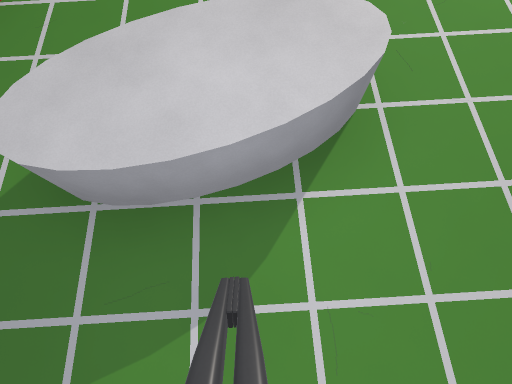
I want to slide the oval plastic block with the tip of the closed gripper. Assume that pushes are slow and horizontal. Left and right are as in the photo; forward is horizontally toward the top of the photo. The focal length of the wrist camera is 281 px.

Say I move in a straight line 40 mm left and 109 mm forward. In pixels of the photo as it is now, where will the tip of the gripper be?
[165, 72]

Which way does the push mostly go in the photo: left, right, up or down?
up

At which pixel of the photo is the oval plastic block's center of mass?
[209, 99]

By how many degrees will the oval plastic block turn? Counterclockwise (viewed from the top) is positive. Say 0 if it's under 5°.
-33
